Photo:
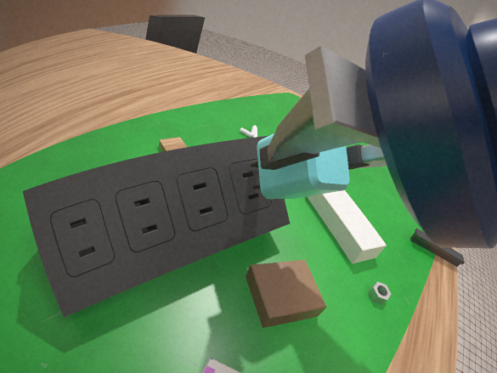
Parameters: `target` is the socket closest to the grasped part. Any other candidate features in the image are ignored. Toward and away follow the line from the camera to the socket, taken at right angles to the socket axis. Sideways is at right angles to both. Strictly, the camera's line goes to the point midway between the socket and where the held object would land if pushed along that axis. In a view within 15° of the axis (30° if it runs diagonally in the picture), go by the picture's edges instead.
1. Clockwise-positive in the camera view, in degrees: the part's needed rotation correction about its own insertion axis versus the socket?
-13°
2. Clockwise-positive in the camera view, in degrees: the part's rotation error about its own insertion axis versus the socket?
13°
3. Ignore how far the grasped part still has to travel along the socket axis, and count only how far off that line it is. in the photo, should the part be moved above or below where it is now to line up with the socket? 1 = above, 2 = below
2
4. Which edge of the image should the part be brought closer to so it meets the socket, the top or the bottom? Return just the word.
bottom
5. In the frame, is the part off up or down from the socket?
up
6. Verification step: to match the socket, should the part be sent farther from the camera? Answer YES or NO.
NO
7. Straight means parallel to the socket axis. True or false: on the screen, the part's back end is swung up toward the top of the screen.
True
